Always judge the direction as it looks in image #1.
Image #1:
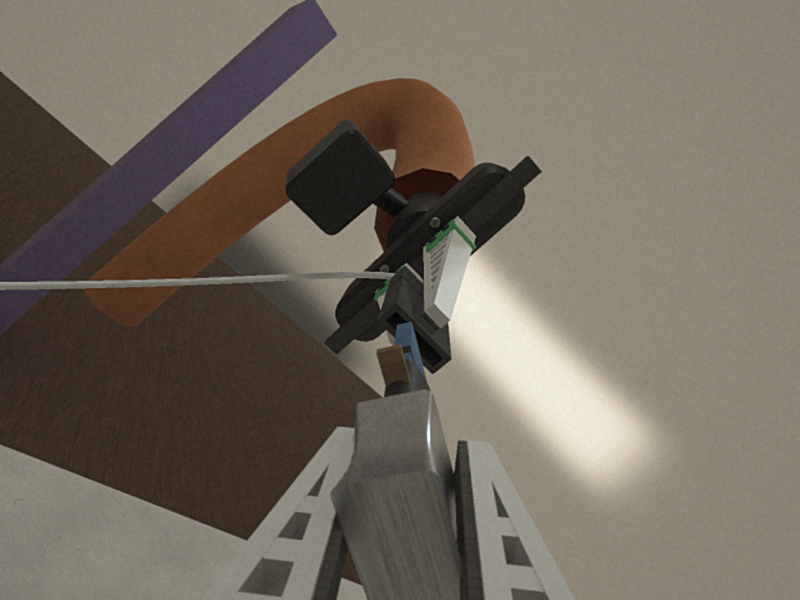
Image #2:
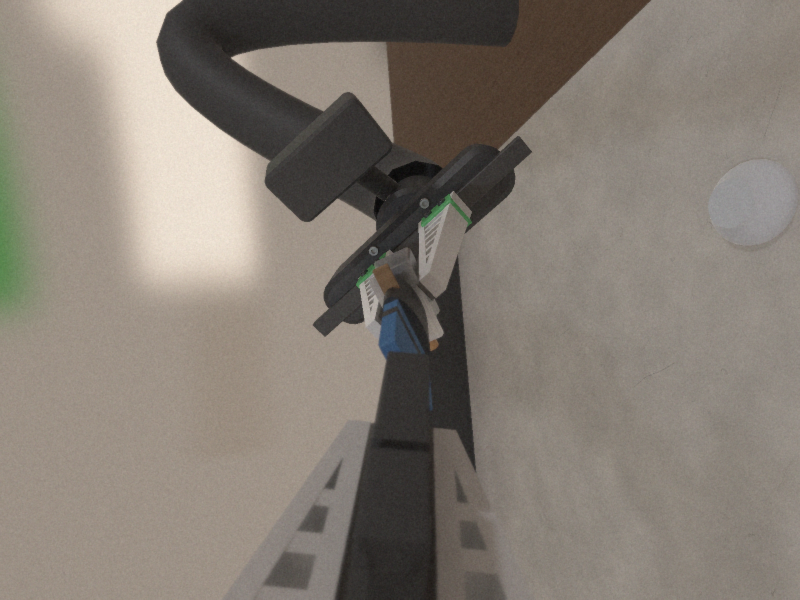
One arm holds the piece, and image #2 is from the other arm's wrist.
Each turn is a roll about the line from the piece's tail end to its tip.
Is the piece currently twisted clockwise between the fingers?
no
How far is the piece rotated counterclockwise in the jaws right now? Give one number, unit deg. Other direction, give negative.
18
